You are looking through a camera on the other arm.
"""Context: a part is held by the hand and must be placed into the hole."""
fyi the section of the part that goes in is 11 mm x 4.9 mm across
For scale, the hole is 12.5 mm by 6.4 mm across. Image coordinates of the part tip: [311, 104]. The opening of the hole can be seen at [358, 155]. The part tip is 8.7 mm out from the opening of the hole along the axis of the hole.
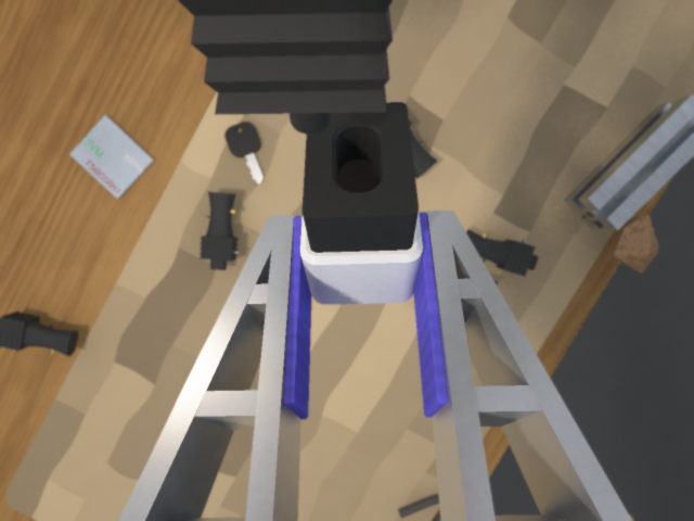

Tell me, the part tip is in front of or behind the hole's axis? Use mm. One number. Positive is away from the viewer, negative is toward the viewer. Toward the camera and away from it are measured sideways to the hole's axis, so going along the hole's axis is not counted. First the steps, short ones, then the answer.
Tip at [311, 104], hole at [358, 155]
Gap along the axis ≈ 8.7 mm
Pushed straight in, it lands at [319, 155]
Its miss has a component of 2.6 px away from the viewer
Scale that way ≈ 5.29 px/mm
Offset = 2.6 / 5.29 = 0.5 mm
So: 0.5
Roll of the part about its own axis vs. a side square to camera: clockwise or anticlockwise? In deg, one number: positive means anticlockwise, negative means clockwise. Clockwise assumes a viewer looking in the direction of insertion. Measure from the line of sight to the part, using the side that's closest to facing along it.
-6
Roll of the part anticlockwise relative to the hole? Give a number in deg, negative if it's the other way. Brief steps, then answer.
Across its tip, its midline runs from [293, 105] to [330, 104]
Matched to the hole, that would run from [293, 105] to [330, 104]
So it's rolled about 0°
So: 0
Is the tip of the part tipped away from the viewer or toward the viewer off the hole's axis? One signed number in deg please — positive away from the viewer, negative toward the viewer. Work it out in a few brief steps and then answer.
Tip at [311, 104]
10 mm back along its center line: [303, 22]
If it were straight, that would be at [300, 24]
The difference has a component of 1.8 px away from the viewer
At about 5.66 px/mm, that's 1.8 / 5.66 = 0.3 mm
Its back end leans asin(0.3 / 10) = 2° that way, so its tip points toward the viewer
So: -2
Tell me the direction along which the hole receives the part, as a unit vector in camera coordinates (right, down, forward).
[0.04, 0.51, 0.86]
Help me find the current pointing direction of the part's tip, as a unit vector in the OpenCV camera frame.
[0.01, 0.53, 0.85]
